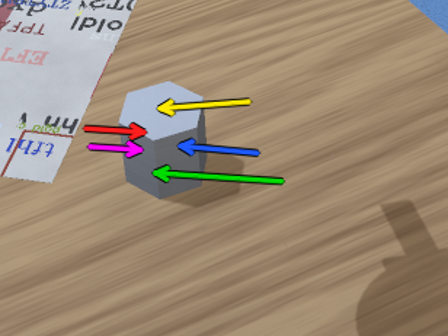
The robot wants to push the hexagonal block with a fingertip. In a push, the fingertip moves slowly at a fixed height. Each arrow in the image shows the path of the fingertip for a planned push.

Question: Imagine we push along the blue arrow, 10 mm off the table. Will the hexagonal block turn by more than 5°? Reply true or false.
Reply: true
